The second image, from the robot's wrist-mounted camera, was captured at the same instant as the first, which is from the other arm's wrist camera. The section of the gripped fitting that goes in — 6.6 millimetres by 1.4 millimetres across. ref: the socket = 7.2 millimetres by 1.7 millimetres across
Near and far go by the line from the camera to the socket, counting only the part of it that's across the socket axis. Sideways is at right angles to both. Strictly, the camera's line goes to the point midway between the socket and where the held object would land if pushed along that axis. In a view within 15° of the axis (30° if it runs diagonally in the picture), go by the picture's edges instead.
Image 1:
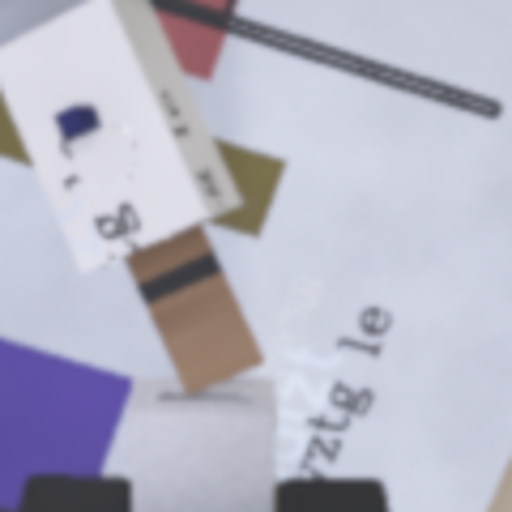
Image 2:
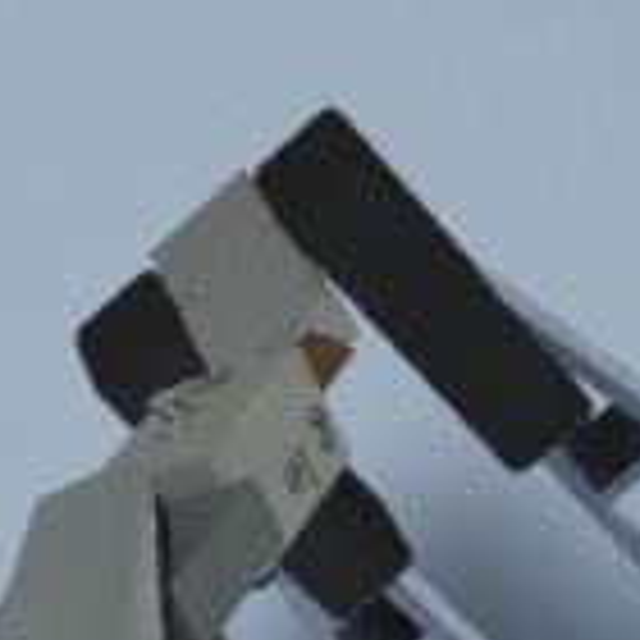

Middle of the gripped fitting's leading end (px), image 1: [229, 377]
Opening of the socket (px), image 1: [203, 395]
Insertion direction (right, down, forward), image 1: [-0.01, 0.97, 0.23]
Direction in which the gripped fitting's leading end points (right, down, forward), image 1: [0.42, 0.89, -0.19]
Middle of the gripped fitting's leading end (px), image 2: [315, 354]
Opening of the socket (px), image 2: [290, 360]
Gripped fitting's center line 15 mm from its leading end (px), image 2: [243, 444]
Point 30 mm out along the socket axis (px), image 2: [417, 577]
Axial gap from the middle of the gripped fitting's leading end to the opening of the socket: 1.5 mm
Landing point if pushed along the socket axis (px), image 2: [309, 344]
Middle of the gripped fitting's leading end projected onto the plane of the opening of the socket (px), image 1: [229, 395]
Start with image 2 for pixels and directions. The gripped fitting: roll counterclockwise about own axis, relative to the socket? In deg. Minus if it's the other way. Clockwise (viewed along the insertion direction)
-11.8
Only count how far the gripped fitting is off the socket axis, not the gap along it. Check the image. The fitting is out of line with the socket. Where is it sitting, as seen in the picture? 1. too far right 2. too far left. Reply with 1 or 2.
1
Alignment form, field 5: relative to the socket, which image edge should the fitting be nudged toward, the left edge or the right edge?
Left edge
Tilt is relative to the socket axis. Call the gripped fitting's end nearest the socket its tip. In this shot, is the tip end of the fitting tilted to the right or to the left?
It's tilted to the right.
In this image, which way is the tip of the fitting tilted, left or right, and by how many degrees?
Right, 29.8 degrees
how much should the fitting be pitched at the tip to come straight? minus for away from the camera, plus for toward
+20.4°
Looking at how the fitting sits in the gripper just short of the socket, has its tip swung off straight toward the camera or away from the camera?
Its tip has swung 20.4° away from the camera.
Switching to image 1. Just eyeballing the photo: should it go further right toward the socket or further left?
It should go further left.
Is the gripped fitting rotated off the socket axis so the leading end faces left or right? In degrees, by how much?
25.0° right
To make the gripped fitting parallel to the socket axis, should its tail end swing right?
Yes
